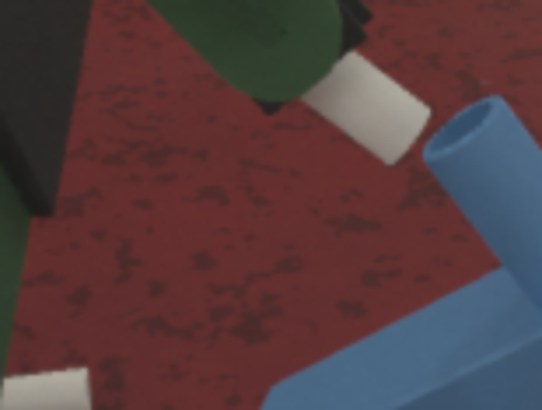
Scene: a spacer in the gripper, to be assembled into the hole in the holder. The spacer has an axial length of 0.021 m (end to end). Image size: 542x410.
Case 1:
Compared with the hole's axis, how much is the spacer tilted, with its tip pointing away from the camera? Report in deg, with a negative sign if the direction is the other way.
-4
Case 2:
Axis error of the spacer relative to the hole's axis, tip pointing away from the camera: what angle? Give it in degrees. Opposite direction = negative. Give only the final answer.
-4
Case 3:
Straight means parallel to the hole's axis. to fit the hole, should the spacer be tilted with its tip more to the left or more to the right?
left
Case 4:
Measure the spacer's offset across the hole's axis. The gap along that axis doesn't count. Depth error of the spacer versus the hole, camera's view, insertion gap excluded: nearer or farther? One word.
farther
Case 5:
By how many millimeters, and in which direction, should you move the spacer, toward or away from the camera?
7.3 mm toward the camera
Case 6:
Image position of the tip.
[409, 137]
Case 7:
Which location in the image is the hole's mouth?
[461, 126]
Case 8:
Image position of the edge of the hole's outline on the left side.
[430, 150]
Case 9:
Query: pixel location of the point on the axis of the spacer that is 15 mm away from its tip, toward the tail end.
[329, 76]
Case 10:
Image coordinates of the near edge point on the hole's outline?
[467, 134]
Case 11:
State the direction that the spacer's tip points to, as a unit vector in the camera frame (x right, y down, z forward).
[0.79, 0.61, 0.09]
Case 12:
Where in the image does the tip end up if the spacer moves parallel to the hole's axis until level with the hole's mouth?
[415, 145]
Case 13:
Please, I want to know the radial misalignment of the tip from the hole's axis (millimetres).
10.0 mm
